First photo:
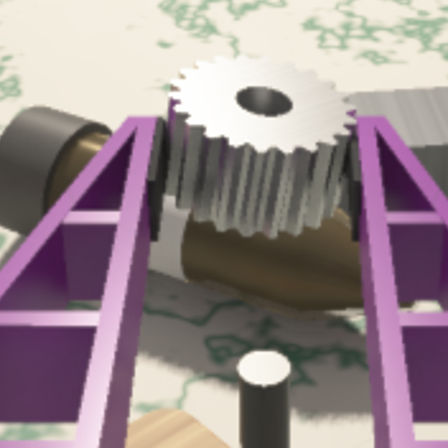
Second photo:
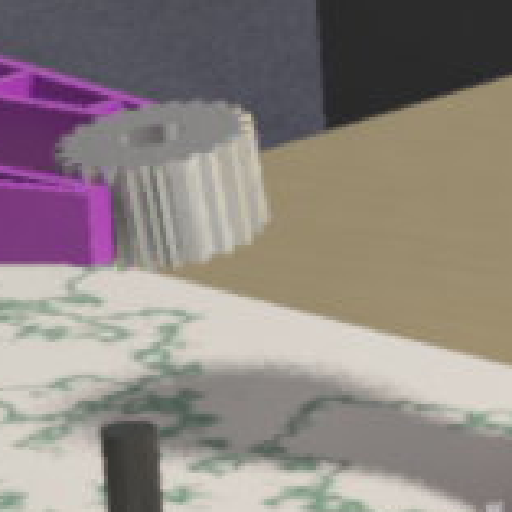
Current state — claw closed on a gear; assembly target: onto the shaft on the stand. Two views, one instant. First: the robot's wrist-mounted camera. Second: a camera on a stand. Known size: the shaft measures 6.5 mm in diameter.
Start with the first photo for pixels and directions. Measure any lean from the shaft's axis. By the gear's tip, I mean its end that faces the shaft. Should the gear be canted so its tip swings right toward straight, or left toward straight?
Right

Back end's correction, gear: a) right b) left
b

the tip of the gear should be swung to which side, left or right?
right

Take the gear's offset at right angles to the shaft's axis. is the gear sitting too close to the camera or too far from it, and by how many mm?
too far from the camera, 7 mm

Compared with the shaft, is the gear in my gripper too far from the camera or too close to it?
It's too far from the camera.

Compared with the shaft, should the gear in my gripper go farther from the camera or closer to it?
It should go closer to the camera.

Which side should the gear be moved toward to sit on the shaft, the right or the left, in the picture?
right
